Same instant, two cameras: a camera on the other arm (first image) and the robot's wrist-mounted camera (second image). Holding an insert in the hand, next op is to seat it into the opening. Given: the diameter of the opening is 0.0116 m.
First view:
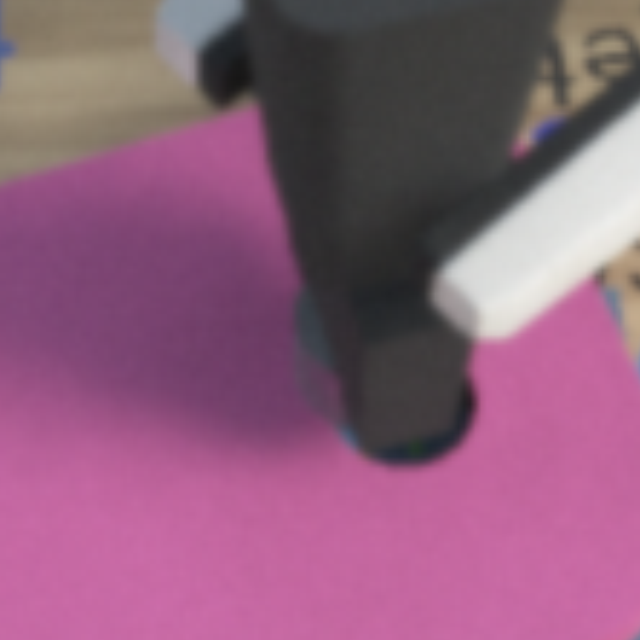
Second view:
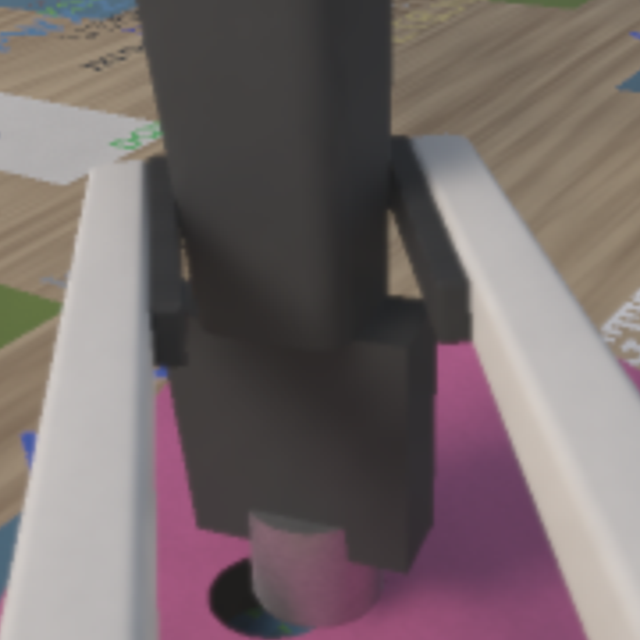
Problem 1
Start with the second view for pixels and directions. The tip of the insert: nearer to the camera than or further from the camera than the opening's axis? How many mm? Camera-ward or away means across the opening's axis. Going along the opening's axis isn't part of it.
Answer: 0.4 mm further
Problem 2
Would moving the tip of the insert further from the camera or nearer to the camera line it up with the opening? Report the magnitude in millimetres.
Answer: 0.4 mm nearer
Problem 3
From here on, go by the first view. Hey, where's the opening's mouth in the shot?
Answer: [403, 400]
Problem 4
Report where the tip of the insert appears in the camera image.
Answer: [365, 368]
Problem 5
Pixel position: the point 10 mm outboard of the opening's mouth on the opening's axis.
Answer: [408, 339]
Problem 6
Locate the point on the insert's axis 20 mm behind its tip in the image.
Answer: [373, 238]
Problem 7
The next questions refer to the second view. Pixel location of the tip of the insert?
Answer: [319, 586]
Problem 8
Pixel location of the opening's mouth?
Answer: [274, 593]
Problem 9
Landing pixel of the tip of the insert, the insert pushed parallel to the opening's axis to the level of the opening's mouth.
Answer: [319, 588]
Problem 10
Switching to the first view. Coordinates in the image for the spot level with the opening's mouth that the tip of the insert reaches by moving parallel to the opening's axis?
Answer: [365, 369]
